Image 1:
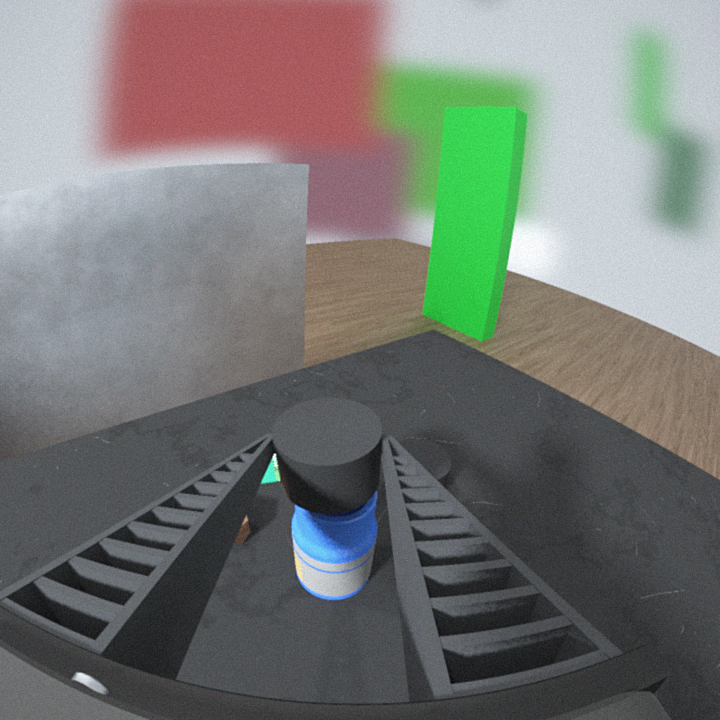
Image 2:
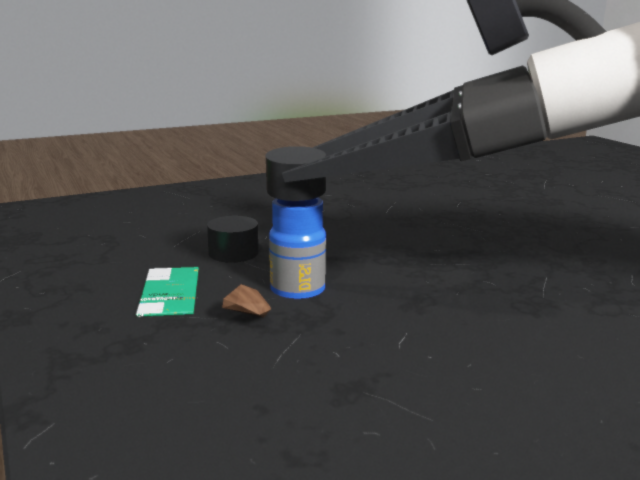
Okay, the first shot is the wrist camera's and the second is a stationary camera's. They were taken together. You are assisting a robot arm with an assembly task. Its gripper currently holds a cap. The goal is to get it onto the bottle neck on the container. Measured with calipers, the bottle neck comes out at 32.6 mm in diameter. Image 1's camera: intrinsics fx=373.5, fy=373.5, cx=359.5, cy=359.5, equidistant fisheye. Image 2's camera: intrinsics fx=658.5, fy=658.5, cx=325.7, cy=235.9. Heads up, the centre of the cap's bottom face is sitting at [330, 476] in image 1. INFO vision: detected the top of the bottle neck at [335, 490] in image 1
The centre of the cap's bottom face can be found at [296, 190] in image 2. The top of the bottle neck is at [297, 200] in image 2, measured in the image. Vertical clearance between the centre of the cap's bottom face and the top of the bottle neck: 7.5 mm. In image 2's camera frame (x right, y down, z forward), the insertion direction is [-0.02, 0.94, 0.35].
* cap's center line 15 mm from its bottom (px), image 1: [328, 447]
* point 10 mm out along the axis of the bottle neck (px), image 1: [336, 473]
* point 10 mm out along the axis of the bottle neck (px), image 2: [297, 185]
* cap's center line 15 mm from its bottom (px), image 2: [295, 168]
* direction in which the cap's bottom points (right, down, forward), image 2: [0.00, 0.91, 0.41]
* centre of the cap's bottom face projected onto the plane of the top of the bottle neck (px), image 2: [296, 201]
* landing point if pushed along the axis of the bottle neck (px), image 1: [329, 489]
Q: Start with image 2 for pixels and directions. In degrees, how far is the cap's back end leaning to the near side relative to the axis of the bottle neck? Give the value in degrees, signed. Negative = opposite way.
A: 4
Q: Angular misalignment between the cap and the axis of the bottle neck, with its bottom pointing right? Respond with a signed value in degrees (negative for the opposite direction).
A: 1
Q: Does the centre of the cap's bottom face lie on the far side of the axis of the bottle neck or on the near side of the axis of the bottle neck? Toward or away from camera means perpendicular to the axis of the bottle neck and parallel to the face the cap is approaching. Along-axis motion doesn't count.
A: near side
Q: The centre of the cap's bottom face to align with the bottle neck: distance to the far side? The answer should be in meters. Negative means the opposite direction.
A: 0.0022
